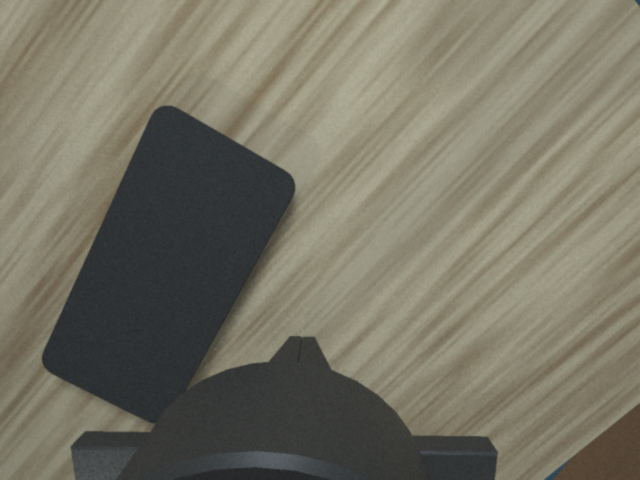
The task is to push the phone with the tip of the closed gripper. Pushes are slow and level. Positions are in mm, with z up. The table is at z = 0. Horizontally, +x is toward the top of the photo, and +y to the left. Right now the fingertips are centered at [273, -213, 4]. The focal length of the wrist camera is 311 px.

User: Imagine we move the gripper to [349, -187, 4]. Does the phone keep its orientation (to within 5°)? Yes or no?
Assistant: No

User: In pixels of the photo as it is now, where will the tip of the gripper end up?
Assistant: [244, 188]

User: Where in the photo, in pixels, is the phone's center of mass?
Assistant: [165, 275]

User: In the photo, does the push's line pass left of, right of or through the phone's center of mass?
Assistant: Right of it
